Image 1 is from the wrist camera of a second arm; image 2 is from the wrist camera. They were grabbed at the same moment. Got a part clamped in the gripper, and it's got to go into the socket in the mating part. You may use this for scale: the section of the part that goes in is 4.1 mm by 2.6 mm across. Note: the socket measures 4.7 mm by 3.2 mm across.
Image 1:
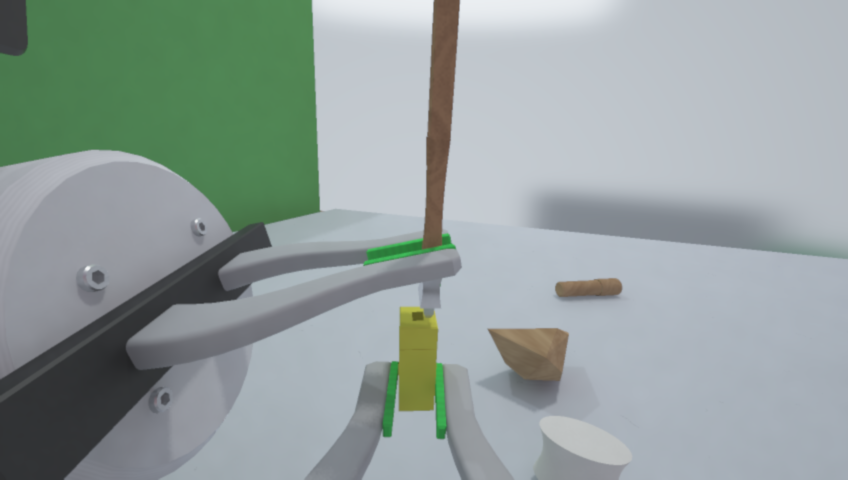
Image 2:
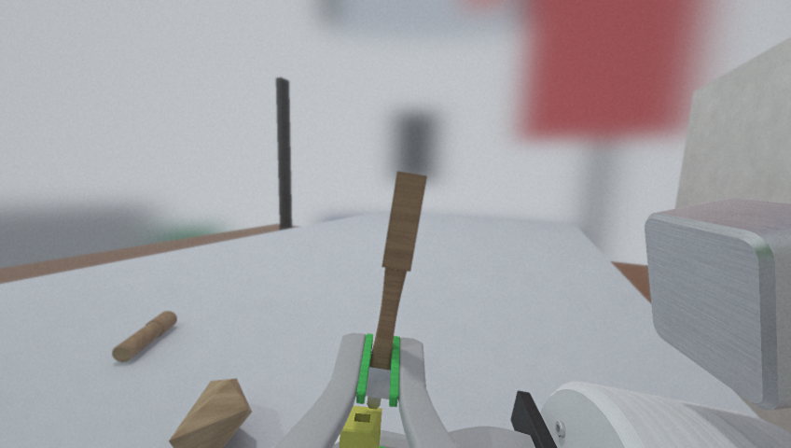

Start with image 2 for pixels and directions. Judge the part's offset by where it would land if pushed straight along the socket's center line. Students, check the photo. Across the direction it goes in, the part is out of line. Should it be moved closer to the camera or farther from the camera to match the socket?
Closer

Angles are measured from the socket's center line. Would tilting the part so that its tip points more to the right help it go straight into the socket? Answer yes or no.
yes

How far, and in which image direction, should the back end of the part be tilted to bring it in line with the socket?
4° to the left

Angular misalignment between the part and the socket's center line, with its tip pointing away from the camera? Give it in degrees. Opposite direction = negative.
0

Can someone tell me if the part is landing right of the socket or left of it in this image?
It's landing right of it.

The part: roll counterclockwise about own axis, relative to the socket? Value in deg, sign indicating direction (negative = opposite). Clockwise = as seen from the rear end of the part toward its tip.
0
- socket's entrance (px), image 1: x=417, y=316
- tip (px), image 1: x=427, y=315
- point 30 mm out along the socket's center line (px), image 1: x=421, y=209
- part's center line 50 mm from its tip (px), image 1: x=439, y=116
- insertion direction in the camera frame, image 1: [-0.03, 0.95, 0.31]
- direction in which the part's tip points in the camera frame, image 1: [-0.04, 0.93, 0.37]
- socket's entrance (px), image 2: x=362, y=417
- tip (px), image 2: x=372, y=407
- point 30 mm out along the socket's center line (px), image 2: x=370, y=325
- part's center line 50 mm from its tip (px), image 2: x=398, y=252
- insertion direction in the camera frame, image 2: [-0.10, 0.98, 0.15]
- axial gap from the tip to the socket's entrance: 1.8 mm
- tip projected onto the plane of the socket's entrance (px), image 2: x=372, y=412
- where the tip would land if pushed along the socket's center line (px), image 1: x=427, y=321

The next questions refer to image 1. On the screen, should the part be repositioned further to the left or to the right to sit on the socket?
It should be repositioned further to the left.

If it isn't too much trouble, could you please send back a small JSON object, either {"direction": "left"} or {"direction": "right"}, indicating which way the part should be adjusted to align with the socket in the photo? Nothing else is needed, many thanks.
{"direction": "left"}
